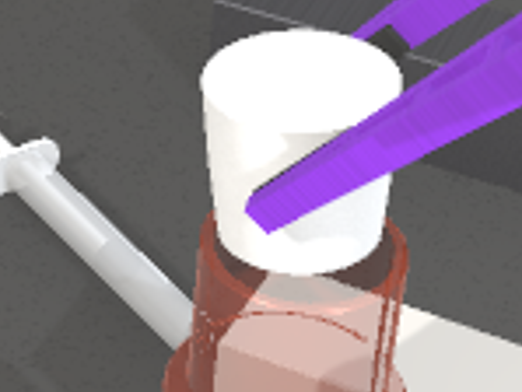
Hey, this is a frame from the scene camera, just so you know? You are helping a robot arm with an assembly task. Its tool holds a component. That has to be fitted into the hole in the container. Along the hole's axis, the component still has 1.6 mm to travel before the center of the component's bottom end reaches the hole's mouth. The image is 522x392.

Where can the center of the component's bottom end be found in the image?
(299, 226)

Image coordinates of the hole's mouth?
(304, 244)

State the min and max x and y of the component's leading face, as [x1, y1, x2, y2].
[217, 182, 381, 274]

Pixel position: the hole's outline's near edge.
(297, 302)

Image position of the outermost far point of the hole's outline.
(311, 189)

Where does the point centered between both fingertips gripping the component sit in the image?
(284, 151)

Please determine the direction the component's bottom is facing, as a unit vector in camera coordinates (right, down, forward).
[0.04, 0.85, 0.53]

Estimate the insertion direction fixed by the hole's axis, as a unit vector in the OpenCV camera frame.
[-0.04, 0.81, 0.59]

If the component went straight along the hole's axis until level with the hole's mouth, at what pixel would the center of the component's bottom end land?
(298, 234)

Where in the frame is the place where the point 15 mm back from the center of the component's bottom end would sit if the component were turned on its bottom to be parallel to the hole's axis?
(308, 155)

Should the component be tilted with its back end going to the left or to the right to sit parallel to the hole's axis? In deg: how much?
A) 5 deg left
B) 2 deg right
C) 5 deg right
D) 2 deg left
C

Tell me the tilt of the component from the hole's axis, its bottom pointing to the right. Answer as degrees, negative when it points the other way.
+5

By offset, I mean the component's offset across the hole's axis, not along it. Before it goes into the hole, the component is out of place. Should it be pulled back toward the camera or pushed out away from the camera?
Pulled back

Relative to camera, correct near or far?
Near

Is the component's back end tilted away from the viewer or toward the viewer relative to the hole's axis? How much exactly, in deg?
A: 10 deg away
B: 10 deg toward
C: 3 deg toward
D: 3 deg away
D

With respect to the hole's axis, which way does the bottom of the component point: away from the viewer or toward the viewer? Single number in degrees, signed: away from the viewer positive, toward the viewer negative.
-3
